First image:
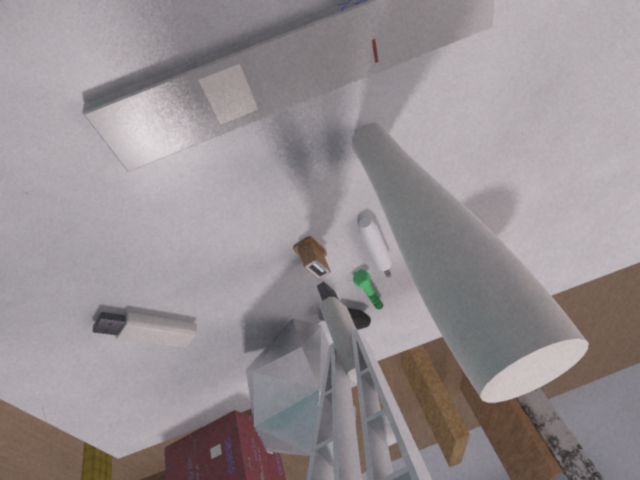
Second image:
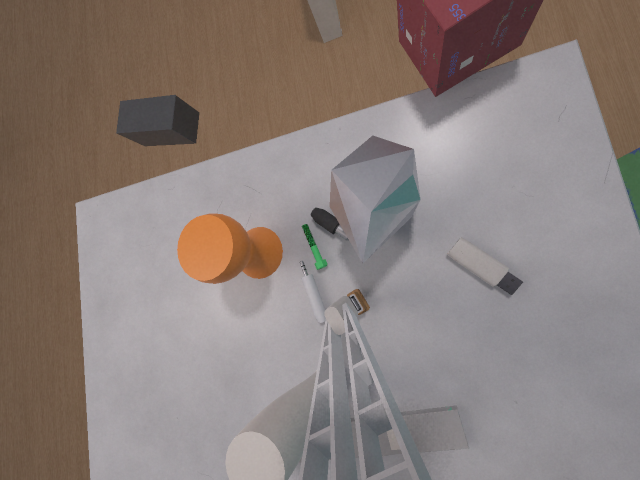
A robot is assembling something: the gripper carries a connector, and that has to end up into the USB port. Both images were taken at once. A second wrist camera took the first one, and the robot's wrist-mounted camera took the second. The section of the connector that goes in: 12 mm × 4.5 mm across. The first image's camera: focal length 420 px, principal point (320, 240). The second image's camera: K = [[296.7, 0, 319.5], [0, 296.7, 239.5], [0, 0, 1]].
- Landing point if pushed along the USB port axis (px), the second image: (354, 302)
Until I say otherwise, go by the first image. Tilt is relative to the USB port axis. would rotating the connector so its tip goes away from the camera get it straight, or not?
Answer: no
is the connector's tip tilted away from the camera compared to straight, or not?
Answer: yes
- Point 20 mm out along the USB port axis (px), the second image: (350, 307)
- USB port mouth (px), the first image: (317, 269)
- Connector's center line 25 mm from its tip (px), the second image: (344, 311)
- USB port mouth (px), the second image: (355, 303)
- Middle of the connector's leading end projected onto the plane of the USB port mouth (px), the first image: (318, 270)
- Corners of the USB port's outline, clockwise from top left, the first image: (308, 266), (315, 262), (327, 272), (320, 277)
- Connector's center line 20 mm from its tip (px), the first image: (338, 319)
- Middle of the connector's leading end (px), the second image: (351, 304)
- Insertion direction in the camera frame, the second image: [0.29, 0.09, 0.95]
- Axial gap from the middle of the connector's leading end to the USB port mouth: 12 mm
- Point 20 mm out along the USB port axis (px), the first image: (329, 299)
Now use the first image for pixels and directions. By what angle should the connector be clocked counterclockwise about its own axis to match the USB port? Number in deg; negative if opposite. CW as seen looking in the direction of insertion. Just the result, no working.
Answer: 0
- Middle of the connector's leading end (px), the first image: (326, 288)
